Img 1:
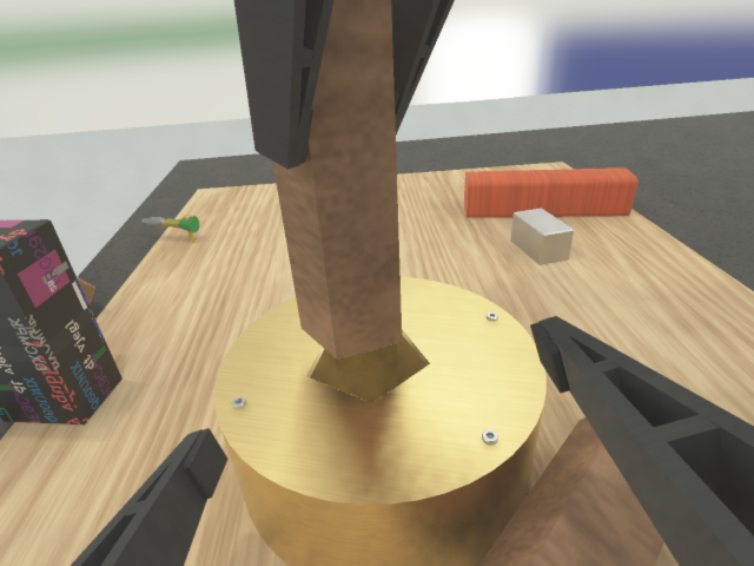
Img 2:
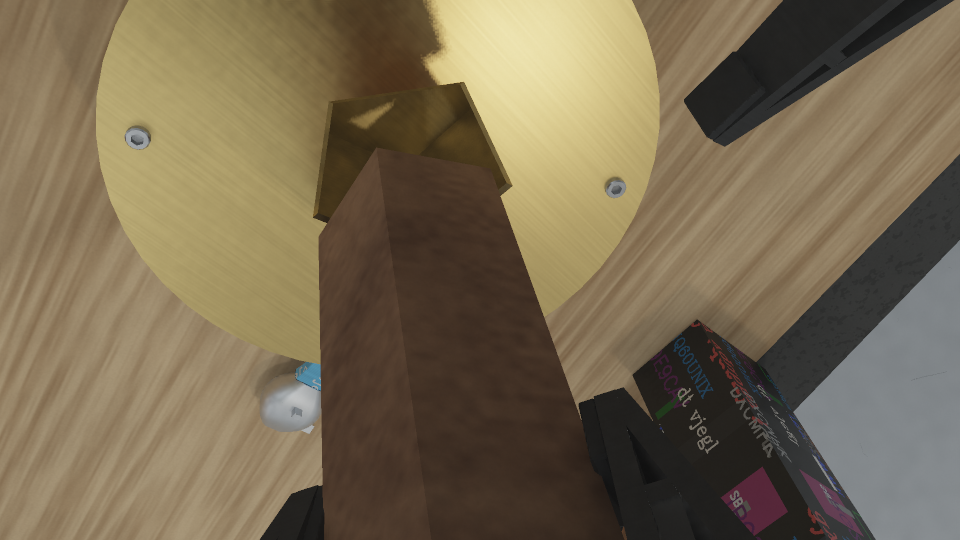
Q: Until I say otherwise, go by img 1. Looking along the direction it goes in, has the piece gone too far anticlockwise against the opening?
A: No
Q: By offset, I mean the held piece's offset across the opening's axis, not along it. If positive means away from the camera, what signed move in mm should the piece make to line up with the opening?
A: -5.5 mm
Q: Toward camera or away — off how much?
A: 5.5 mm away from the camera.
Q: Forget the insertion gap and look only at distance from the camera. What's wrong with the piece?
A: Too far from the camera.
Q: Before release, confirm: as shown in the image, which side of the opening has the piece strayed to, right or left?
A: Left
